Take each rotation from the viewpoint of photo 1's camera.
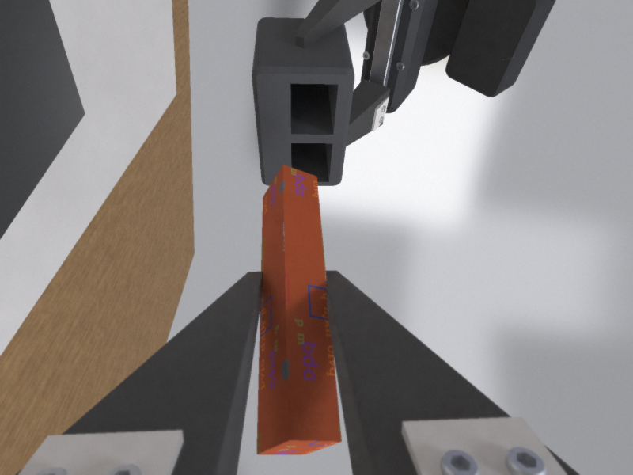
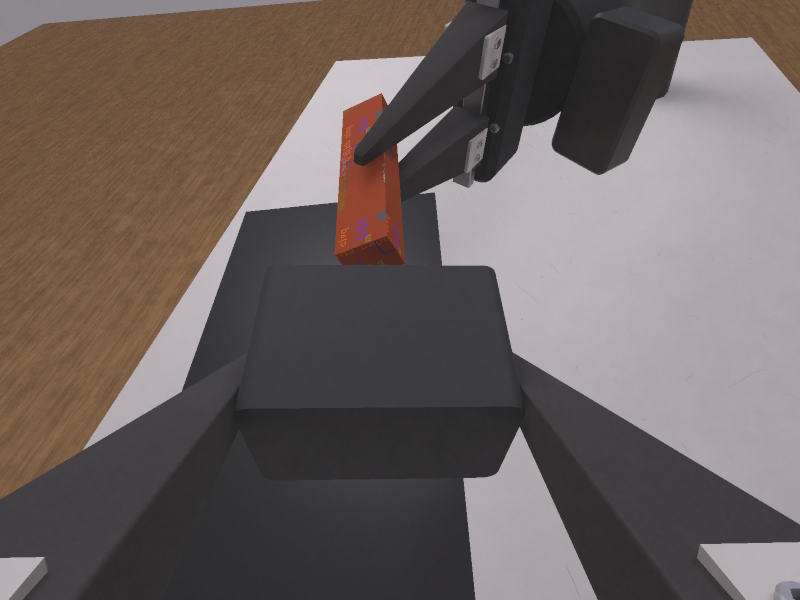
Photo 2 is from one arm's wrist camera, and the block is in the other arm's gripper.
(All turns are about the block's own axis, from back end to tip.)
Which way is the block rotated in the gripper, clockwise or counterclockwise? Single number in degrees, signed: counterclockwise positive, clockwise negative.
-26
